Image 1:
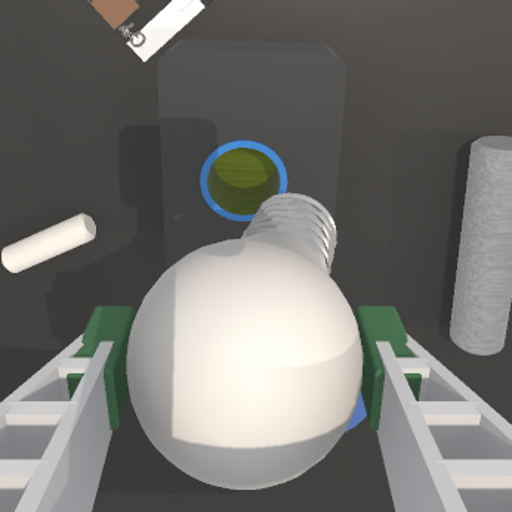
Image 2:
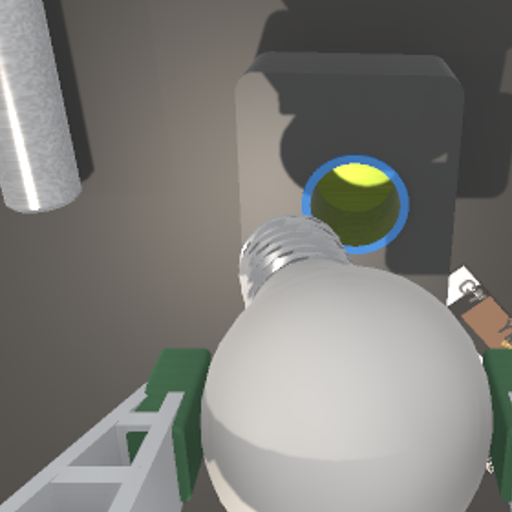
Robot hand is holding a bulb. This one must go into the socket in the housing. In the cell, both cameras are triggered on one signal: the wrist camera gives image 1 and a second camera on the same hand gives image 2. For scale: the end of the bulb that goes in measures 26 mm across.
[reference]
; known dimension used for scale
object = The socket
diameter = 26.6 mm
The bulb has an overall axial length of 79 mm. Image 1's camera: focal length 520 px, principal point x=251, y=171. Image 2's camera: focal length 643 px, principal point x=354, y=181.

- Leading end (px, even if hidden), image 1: x=294, y=230
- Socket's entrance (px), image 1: x=243, y=182
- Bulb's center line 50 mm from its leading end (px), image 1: x=251, y=338
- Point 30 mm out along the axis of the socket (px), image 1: x=242, y=219
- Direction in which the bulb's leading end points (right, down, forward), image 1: [0.26, -0.36, 0.90]
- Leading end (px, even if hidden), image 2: x=290, y=260
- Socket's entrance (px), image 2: x=355, y=206
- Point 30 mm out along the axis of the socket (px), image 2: x=355, y=253
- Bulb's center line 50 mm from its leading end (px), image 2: x=339, y=389
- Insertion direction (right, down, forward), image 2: [0.00, -0.36, 0.93]
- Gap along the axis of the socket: 0.0356 m
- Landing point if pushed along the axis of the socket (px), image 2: x=301, y=203
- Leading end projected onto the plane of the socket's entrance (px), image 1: x=287, y=184

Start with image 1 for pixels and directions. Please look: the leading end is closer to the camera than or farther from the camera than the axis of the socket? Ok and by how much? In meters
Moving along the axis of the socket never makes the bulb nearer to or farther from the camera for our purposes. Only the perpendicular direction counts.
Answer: Farther, 0.0021 m

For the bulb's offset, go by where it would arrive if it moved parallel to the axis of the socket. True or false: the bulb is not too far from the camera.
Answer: False

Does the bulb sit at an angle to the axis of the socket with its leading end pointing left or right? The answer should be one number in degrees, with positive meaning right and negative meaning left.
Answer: 15

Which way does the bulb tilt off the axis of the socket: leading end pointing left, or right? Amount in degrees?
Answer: Right, 15°

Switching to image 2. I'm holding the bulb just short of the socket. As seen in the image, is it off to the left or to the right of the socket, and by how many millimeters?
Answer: To the left, 15.8 mm

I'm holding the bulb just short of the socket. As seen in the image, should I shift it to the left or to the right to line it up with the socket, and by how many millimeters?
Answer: To the right, 15.8 mm

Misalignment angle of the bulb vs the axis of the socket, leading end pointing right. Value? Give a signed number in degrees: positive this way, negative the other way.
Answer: -15

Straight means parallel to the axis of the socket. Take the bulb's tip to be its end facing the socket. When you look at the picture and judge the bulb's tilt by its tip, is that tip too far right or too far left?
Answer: The tip is too far left.
